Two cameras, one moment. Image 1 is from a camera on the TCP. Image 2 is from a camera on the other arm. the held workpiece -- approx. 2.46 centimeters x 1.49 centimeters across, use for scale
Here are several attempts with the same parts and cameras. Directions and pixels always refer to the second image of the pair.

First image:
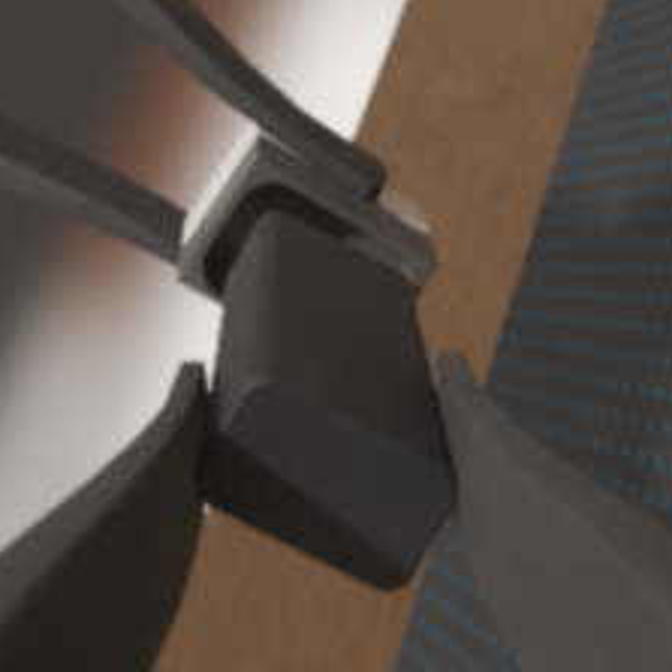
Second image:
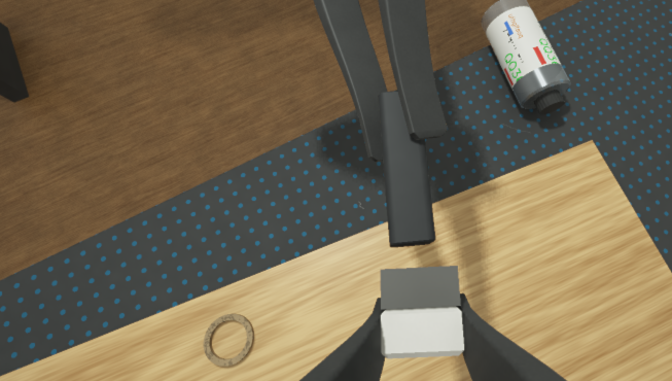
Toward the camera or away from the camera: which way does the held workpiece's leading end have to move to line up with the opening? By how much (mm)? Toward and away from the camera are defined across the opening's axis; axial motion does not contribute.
0.0 mm
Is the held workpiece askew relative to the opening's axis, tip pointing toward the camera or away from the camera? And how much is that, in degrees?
away, 3°
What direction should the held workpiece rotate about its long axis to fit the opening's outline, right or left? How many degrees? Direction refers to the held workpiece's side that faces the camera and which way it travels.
left, 5°
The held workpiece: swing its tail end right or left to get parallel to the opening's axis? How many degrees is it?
right, 3°

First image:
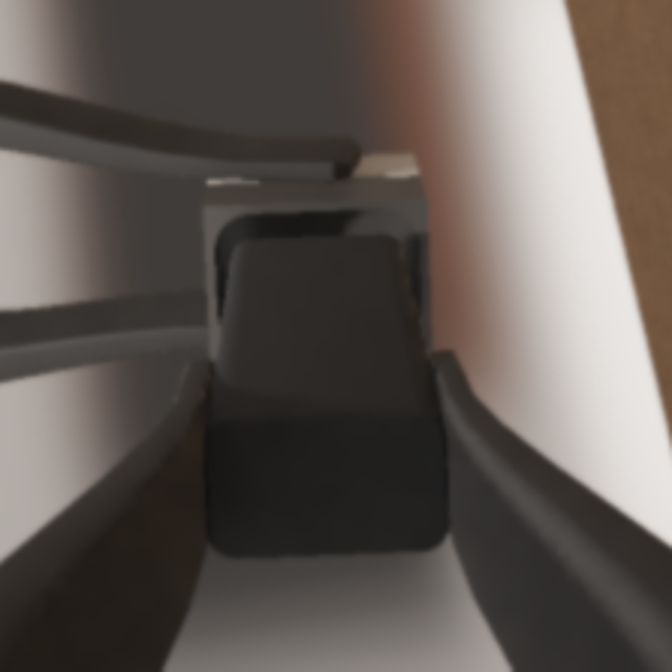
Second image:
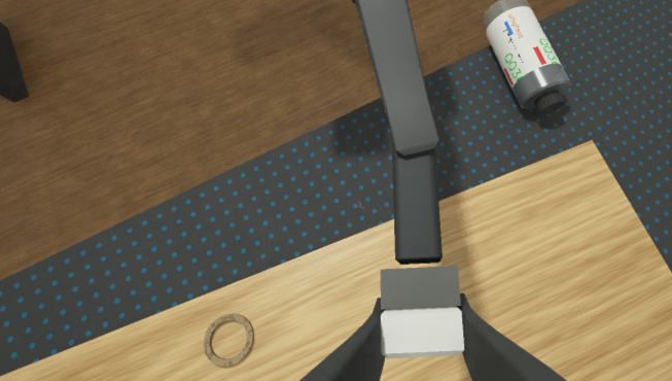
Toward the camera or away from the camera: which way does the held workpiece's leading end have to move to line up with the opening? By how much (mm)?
0.0 mm
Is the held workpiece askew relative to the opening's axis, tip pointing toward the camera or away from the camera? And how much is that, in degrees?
0°
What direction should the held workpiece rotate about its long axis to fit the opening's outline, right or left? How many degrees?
0°
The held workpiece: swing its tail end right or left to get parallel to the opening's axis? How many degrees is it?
0°

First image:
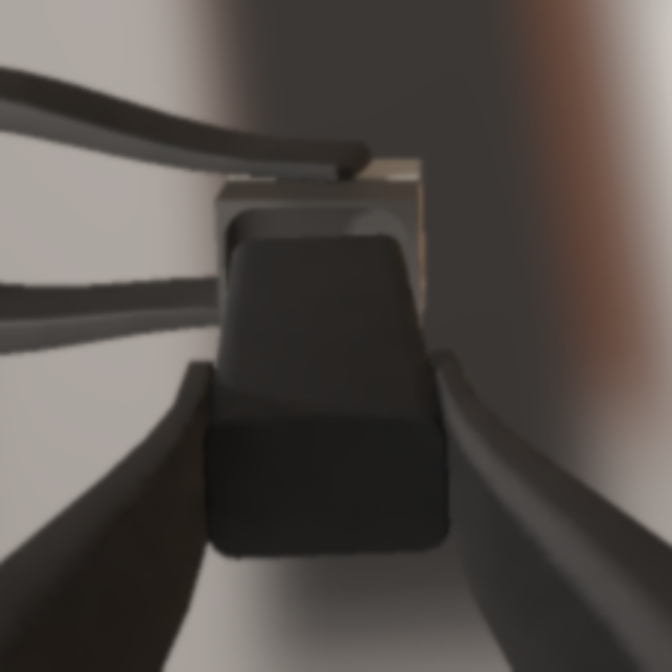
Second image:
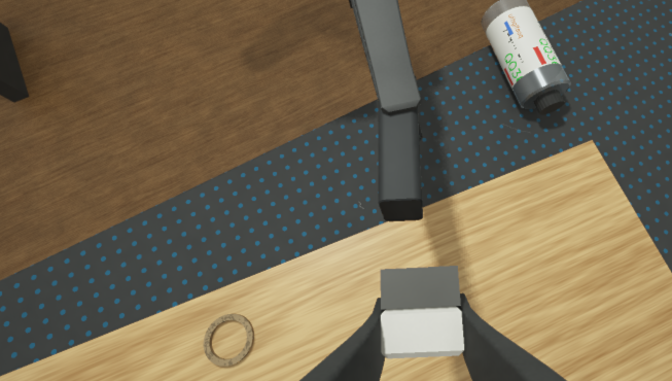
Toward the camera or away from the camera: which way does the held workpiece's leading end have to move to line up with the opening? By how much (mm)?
toward, 3.1 mm
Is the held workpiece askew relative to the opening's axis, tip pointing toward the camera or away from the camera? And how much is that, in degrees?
toward, 8°
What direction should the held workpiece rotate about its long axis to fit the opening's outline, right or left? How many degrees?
0°
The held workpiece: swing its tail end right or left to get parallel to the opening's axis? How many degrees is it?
0°
